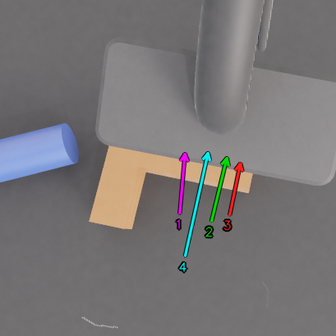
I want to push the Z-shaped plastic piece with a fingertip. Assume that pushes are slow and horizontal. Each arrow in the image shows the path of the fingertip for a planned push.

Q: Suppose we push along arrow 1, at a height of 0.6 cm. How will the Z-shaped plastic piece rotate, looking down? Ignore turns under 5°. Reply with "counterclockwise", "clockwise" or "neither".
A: neither
